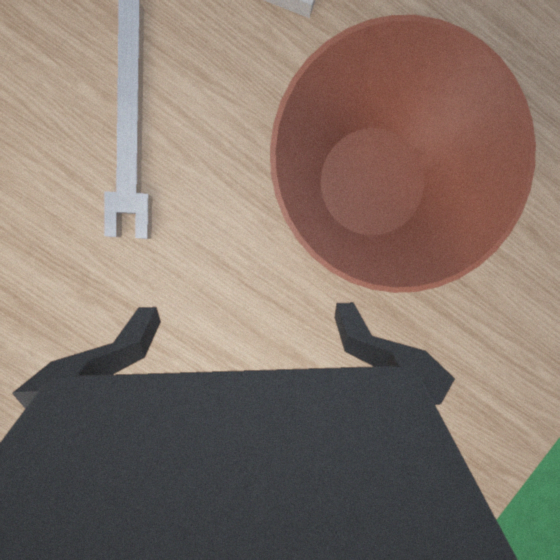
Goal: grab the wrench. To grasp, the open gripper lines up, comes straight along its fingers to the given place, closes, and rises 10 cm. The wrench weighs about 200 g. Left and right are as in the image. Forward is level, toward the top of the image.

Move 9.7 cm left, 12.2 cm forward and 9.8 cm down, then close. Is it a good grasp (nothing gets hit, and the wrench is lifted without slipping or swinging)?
Yes.

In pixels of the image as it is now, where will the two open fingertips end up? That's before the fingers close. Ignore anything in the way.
[72, 128] and [180, 128]
